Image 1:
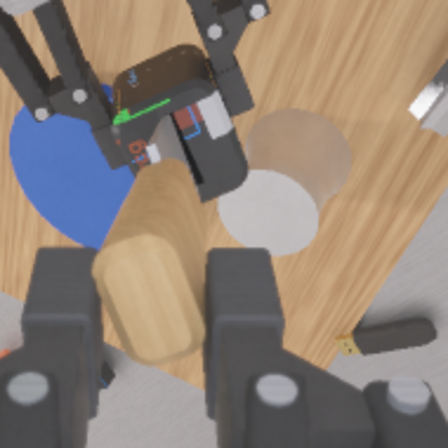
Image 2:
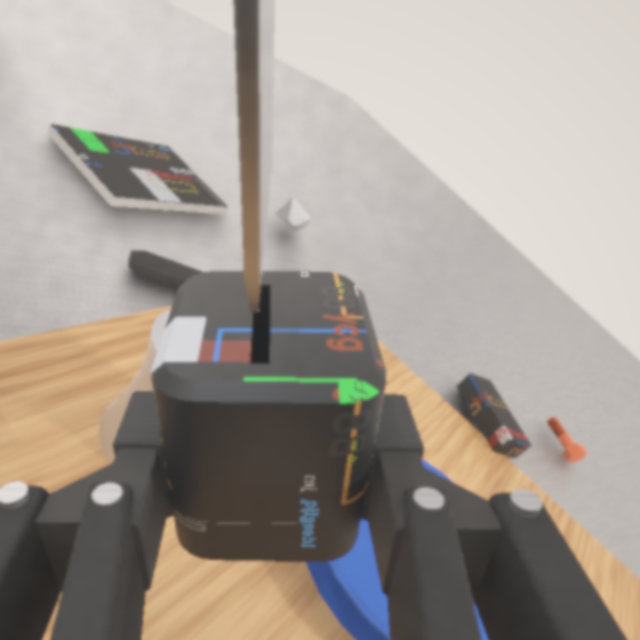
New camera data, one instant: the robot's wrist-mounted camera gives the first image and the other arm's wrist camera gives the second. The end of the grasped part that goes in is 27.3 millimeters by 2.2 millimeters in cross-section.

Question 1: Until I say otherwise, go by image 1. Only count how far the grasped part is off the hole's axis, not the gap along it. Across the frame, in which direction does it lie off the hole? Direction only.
left

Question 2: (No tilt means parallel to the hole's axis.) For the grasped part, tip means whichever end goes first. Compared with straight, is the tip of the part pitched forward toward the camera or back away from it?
The tip is pitched back away from the camera.

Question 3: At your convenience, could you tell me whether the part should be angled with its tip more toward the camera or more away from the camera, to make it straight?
Toward

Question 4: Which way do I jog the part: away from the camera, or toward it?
away

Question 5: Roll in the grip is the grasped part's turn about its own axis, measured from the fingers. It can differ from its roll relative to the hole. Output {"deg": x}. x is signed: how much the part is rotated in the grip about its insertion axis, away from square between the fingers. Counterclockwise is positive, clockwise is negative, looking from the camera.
{"deg": 22}

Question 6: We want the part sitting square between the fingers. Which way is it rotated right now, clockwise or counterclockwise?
Right now it's rotated counterclockwise, by 22°.

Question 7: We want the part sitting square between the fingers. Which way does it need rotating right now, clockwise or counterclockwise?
It needs rotating clockwise, by 22°.

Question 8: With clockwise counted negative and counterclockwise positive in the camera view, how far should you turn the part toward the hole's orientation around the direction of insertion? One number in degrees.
+3°

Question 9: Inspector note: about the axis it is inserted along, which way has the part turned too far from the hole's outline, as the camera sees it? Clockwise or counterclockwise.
clockwise

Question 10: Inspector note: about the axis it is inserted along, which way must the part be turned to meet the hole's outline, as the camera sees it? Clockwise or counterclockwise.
counterclockwise

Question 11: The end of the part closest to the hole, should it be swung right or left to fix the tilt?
It should be swung left.

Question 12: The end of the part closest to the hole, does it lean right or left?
It leans right.
